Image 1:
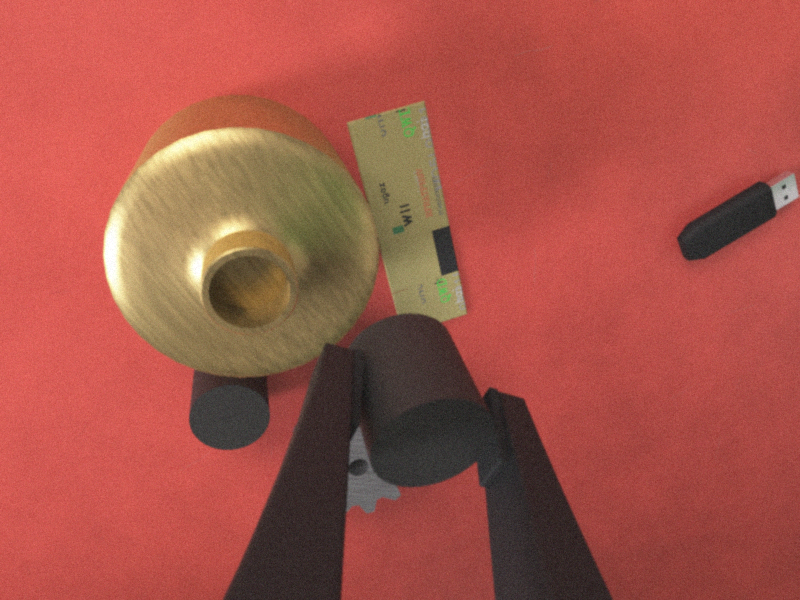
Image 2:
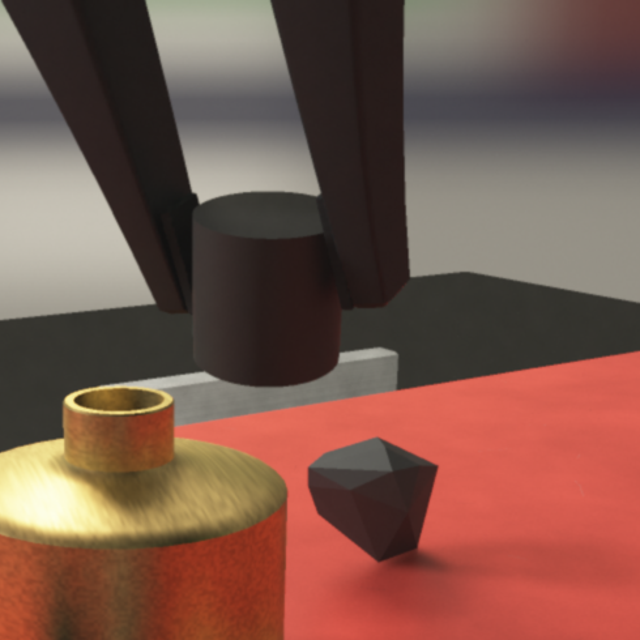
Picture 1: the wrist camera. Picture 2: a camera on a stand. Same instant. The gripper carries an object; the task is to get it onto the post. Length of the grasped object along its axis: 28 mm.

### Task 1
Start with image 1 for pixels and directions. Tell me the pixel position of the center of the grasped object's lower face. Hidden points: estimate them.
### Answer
[398, 357]
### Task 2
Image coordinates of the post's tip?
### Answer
[250, 292]
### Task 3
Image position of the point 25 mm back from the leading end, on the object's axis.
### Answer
[428, 433]
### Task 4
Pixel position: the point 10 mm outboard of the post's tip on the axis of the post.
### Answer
[251, 310]
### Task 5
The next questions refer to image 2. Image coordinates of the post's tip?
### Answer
[118, 399]
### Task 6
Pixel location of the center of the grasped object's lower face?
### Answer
[265, 356]
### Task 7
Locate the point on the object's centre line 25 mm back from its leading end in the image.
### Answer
[268, 230]
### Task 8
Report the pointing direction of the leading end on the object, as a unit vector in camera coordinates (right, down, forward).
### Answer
[0.02, 0.89, 0.45]
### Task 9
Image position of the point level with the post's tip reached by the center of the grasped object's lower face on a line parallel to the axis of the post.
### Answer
[264, 429]
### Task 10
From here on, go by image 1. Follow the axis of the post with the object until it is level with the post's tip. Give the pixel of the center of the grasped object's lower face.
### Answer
[386, 329]
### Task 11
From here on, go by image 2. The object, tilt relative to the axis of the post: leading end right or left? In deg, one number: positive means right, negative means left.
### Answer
1
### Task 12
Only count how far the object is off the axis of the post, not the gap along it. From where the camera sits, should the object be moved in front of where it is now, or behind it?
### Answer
behind
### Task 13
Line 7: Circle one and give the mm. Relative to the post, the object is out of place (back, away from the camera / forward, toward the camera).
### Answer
Forward, toward the camera, 22.1 mm
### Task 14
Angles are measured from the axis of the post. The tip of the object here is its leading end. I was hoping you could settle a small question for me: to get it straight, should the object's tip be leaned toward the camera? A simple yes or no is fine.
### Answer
Yes
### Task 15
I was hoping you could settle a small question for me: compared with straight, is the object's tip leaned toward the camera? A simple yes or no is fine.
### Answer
No
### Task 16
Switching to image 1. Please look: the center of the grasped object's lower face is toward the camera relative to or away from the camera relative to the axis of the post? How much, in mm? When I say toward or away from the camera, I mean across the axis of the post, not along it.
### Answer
away, 20.2 mm
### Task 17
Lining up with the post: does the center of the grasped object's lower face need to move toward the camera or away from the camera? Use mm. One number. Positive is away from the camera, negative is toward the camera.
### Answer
-20.2
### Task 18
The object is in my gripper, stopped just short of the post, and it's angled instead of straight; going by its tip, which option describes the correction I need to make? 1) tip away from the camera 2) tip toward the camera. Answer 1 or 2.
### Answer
1
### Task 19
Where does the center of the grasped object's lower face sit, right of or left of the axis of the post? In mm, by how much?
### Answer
right, 30.8 mm
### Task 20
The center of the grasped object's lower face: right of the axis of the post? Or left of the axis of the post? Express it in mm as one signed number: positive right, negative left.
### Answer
30.8
